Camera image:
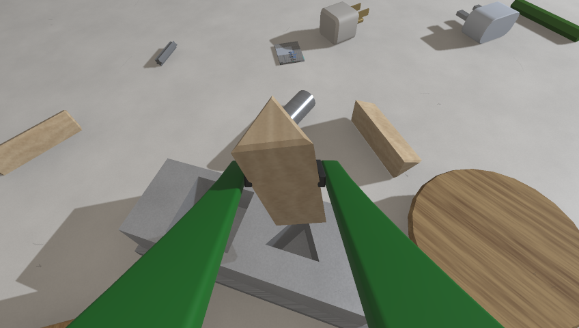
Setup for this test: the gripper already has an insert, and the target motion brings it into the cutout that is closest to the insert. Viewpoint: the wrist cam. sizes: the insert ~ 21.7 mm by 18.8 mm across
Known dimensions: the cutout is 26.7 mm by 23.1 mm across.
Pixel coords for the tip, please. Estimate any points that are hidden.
(300, 211)

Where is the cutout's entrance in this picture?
(296, 237)

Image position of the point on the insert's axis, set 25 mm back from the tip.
(291, 186)

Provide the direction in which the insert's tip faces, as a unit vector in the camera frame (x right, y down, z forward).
[0.18, 0.52, 0.84]

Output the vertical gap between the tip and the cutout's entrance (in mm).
17.8

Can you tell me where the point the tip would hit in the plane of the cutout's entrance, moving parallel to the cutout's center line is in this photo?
(300, 226)

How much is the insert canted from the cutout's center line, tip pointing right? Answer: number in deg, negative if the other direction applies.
8

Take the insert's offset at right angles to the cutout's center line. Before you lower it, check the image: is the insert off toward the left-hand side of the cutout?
No

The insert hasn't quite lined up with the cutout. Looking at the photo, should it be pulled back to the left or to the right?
It should be pulled back to the left.

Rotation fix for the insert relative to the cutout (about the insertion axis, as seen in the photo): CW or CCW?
CW

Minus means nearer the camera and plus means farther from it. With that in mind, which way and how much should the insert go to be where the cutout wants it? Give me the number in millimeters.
-5.7 mm

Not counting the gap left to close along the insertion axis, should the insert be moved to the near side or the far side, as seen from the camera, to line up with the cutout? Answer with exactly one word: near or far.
near

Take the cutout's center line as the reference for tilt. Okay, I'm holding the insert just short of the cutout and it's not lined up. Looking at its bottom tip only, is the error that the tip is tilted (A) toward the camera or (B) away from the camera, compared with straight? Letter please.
B

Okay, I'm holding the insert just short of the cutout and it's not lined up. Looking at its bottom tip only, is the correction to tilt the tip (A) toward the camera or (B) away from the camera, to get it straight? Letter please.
A
